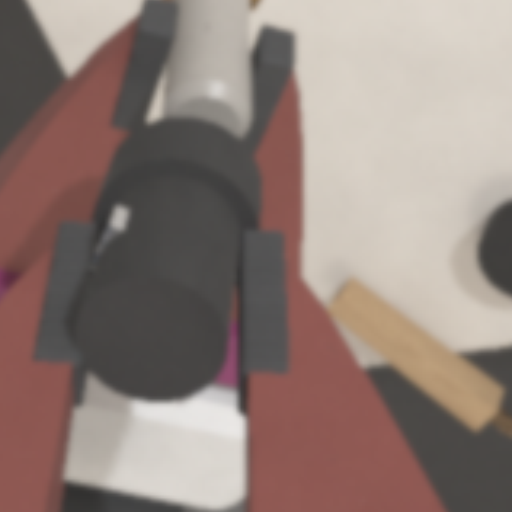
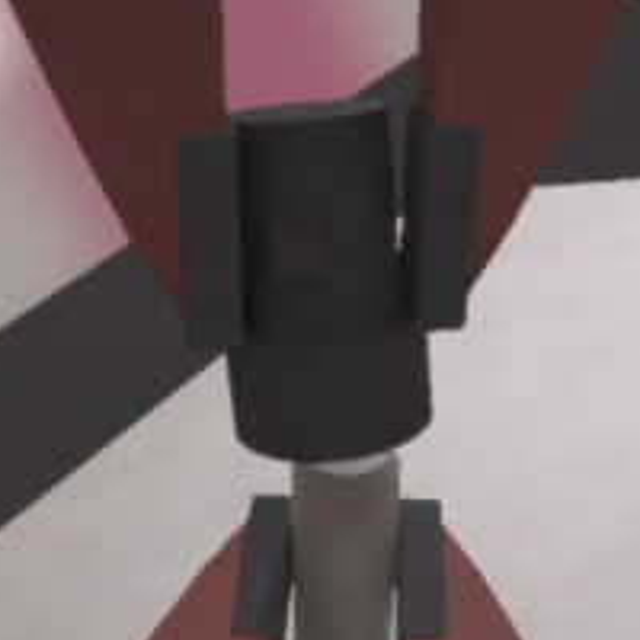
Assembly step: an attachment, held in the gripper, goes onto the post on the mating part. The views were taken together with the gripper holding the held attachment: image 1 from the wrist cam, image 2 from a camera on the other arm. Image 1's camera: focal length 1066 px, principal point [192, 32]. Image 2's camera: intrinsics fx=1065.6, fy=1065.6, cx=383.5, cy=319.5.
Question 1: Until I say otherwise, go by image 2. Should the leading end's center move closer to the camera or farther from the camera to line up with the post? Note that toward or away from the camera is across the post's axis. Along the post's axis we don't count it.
farther

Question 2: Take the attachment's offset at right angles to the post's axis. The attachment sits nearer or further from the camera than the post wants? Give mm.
Nearer, 6.1 mm.

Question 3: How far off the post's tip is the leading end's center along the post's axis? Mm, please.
8.6 mm

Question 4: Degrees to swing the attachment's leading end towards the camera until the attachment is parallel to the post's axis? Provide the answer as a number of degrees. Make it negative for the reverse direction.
-11

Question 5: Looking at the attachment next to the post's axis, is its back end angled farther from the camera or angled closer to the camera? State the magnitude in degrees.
farther, 11°

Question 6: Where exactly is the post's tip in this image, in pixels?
[346, 450]

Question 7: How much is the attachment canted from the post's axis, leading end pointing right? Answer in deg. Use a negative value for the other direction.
+6

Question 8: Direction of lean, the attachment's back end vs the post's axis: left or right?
left

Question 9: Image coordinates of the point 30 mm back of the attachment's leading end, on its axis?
[310, 180]

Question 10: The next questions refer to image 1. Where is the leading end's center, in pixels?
[184, 185]

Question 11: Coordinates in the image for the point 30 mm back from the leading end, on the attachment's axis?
[159, 302]

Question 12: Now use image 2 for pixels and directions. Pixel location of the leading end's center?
[334, 421]

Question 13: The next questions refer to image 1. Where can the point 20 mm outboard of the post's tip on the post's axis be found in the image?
[201, 210]

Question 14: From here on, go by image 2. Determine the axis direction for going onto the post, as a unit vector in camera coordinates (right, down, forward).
[-0.04, 0.88, 0.47]

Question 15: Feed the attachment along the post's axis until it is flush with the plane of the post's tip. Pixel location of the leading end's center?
[333, 478]

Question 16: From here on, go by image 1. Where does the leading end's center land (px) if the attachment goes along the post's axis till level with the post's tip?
[187, 149]

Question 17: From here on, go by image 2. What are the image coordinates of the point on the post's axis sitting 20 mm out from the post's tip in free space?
[350, 317]

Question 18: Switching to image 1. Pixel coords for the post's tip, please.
[205, 123]

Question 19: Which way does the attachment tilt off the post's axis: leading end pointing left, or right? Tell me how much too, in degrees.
right, 4°

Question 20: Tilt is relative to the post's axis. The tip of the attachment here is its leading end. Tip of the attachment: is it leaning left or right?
Right.
